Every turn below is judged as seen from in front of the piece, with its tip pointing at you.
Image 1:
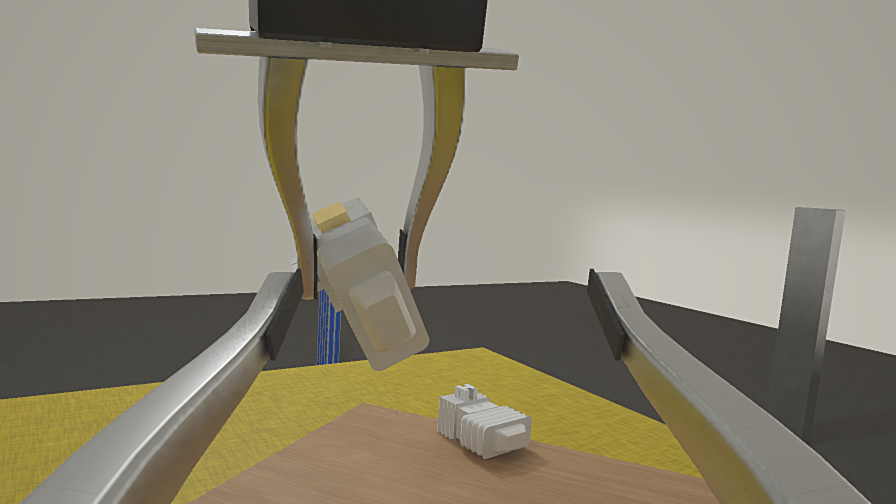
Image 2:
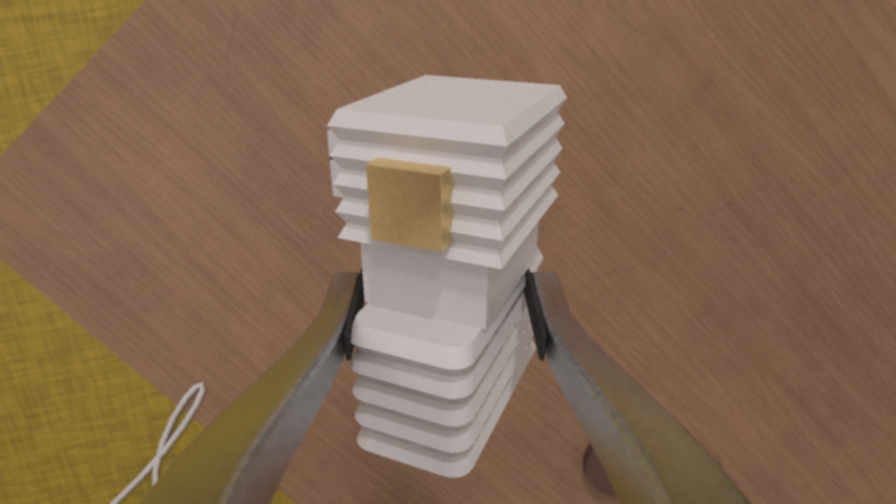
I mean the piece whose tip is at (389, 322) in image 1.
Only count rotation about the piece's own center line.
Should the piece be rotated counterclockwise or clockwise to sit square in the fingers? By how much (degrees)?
clockwise, 24°

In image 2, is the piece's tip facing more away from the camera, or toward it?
away
